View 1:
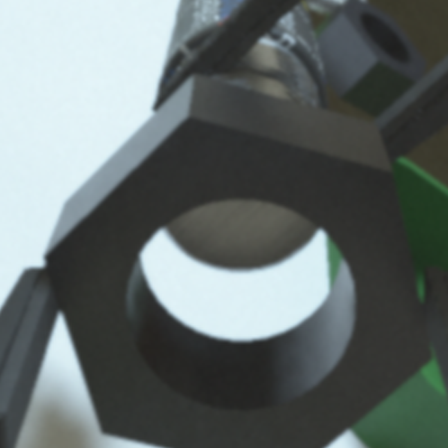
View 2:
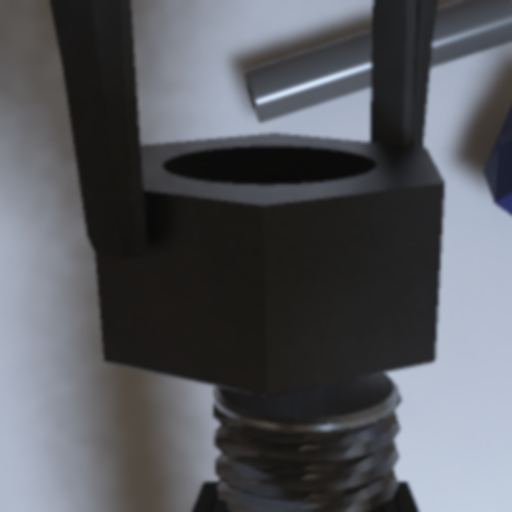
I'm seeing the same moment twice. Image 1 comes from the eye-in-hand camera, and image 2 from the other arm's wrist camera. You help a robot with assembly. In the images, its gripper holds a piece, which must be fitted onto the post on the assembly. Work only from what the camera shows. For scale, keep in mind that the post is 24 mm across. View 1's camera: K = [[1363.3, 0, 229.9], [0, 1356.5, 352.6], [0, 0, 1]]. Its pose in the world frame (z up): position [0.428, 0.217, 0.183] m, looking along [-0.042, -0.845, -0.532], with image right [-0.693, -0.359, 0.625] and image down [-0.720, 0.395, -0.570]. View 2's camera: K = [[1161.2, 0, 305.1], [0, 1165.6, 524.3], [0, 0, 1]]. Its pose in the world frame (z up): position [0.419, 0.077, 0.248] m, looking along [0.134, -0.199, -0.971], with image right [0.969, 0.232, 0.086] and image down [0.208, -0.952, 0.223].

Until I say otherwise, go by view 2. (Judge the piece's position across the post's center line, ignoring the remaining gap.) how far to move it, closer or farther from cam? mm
closer, 4.0 mm
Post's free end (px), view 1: x=240, y=189
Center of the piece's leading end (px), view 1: x=241, y=246
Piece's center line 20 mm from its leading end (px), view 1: x=240, y=307
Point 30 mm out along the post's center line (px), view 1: x=239, y=273
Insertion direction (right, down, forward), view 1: [0.01, -0.41, 0.91]
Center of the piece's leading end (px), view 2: x=272, y=333
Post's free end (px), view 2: x=306, y=385
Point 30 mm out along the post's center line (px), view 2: x=306, y=130
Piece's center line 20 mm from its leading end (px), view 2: x=269, y=167
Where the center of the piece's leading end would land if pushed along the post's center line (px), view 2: x=272, y=374
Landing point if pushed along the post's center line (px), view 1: x=241, y=232
